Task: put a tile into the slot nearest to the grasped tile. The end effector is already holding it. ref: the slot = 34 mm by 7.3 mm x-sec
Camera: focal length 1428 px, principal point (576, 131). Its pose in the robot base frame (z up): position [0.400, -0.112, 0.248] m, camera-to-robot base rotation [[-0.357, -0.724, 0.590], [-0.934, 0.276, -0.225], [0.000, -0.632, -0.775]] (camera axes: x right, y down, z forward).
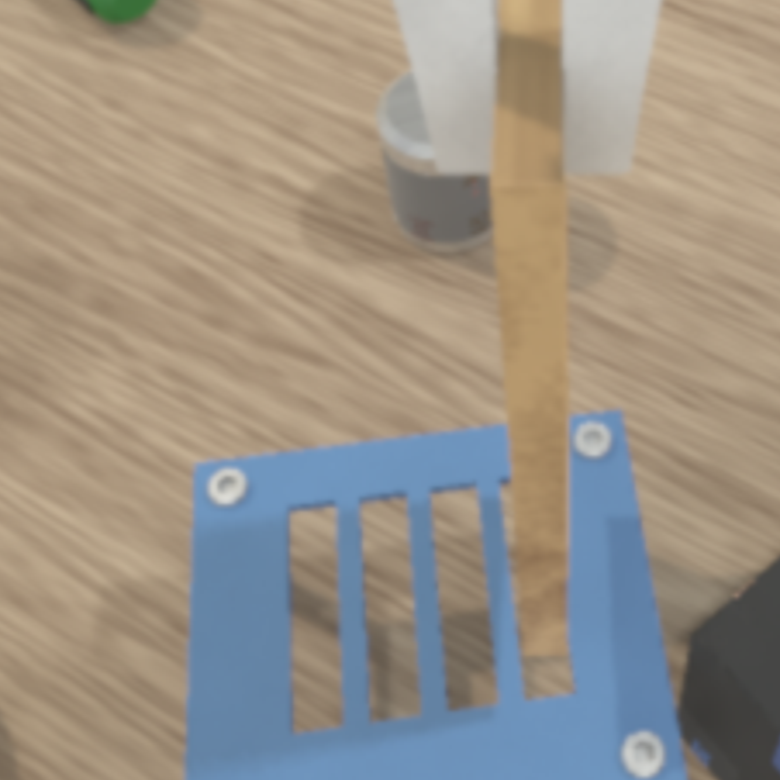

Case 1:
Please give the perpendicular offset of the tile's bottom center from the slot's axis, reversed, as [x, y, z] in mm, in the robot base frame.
[1.6, 1.6, 0.0]
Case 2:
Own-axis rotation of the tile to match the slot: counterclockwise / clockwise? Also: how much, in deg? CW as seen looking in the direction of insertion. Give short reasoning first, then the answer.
Across its bottom, its midline runs from (526, 540) to (568, 540)
Matched to the slot, that would run from (526, 543) to (568, 538)
So it's rolled about 8° clockwise
Answer: Counterclockwise, 8°
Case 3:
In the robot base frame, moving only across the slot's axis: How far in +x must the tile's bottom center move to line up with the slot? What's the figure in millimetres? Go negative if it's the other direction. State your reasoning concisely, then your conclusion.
Move right ≈ -2.0 mm, along [-0.30, -0.95, 0.00]
Move away from the camera ≈ 1.1 mm, along [0.95, -0.30, 0.00]
x: -2.0 × -0.3 + 1.1 × 0.95 = 1.6 mm
Answer: 1.6
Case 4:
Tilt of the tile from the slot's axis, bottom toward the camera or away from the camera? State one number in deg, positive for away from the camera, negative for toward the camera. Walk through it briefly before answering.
If it were straight, the tile would be seen about 23° from end-on
It's seen about 26° from end-on
Its top leans 26 - 23 = 3° away from the camera, so its bottom points toward the camera
Answer: -3
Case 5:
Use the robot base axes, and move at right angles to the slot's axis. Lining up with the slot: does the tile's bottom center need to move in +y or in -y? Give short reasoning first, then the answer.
Move right ≈ -2.0 mm, along [-0.30, -0.95, 0.00]
Move away from the camera ≈ 1.1 mm, along [0.95, -0.30, 0.00]
y: -2.0 × -0.95 + 1.1 × -0.3 = 1.6 mm
Answer: +y
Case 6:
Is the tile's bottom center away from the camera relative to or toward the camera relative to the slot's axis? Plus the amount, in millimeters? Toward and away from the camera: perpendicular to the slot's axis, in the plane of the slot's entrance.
Toward, 1.1 mm
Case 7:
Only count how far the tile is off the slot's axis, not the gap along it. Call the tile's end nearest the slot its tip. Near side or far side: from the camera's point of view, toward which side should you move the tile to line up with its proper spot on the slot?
Far side
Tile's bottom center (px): (547, 540)
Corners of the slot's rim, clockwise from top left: (499, 478), (545, 472), (575, 693), (524, 700)
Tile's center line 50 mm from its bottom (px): (540, 339)
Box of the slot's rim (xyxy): [499, 472, 575, 700]
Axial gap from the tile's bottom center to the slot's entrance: 16.8 mm
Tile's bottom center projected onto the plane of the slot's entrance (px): (549, 587)
